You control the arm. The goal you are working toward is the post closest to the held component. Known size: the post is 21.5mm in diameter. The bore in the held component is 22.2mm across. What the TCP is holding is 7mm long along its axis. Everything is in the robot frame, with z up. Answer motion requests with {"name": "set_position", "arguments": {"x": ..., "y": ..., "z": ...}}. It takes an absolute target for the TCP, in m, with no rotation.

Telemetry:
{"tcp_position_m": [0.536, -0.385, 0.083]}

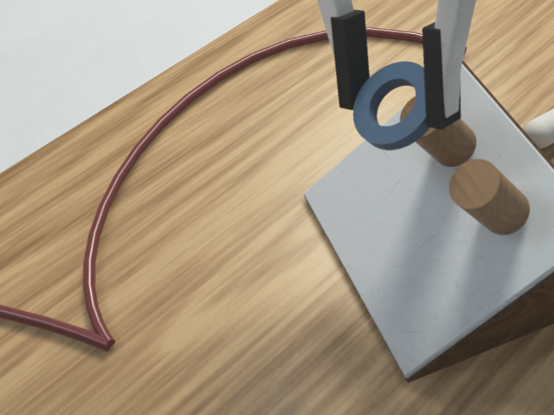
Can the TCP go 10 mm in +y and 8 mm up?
{"name": "set_position", "arguments": {"x": 0.536, "y": -0.375, "z": 0.091}}
